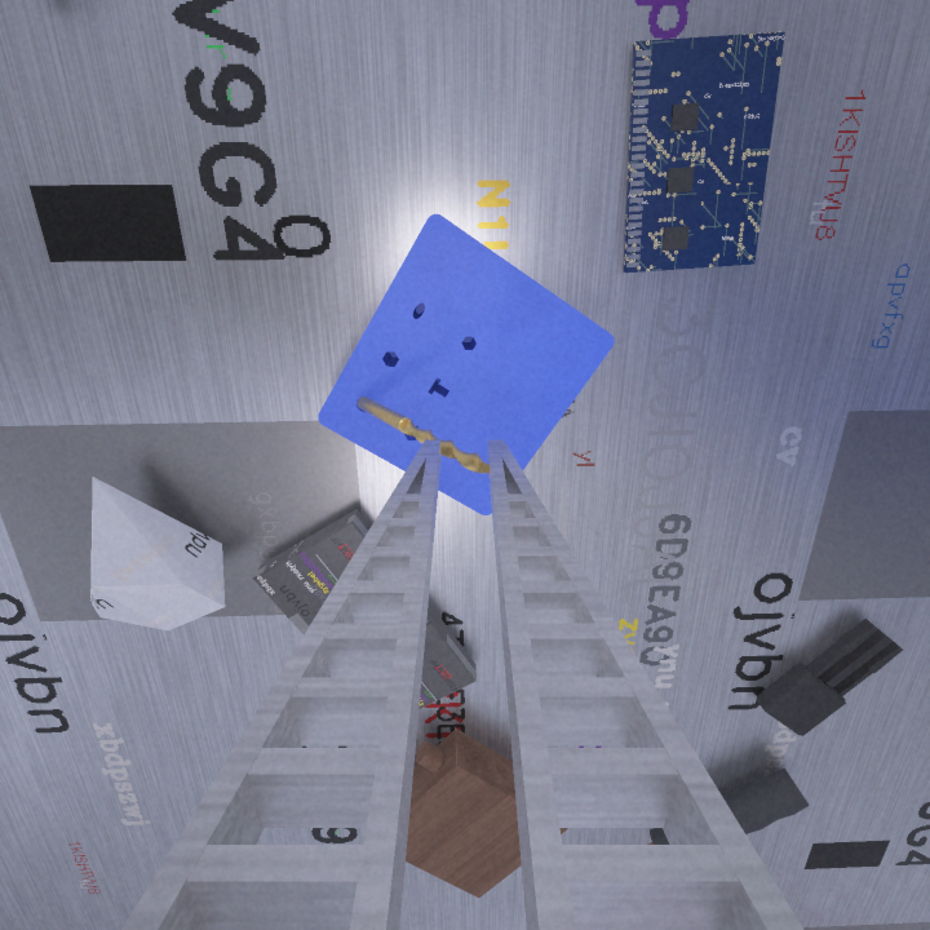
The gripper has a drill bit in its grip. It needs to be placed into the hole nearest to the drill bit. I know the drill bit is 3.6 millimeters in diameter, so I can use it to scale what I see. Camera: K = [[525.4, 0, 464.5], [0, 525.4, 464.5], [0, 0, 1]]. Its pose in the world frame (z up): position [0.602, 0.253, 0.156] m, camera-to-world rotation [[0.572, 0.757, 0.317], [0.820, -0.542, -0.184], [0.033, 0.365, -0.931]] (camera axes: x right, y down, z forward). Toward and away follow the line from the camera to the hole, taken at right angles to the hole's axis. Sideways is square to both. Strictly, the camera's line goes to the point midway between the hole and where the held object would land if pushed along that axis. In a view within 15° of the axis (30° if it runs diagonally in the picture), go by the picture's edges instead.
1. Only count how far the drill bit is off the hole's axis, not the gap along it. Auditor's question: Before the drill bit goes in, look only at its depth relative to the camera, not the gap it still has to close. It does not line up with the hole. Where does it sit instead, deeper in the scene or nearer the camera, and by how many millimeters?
Nearer the camera, 0.8 mm

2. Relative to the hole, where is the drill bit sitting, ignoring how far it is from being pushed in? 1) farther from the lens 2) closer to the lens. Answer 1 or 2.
2

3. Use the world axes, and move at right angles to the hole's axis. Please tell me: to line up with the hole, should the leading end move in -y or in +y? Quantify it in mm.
0.6 mm -y

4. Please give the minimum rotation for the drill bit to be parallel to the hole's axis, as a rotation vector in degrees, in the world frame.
[25, -17, 0]

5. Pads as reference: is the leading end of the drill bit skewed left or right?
left

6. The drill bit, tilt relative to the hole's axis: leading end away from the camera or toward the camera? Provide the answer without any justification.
away

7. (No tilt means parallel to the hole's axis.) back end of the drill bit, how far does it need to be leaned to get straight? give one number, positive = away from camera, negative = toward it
+18°

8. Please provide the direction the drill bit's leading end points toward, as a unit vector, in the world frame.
[-0.28, -0.42, -0.86]

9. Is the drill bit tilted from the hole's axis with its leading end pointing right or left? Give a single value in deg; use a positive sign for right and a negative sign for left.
-25

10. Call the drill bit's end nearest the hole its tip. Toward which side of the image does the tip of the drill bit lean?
Left

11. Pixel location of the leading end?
(362, 402)

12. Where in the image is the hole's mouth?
(364, 404)

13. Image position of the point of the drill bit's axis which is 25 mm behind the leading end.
(404, 424)

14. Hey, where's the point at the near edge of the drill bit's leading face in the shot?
(365, 396)

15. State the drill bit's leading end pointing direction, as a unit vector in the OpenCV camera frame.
[-0.53, -0.30, 0.79]

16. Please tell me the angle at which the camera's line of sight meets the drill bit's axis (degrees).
25

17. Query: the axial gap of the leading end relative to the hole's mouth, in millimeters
1.6

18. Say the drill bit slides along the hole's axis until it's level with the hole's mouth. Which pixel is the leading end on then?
(363, 401)

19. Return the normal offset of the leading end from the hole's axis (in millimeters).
1.0
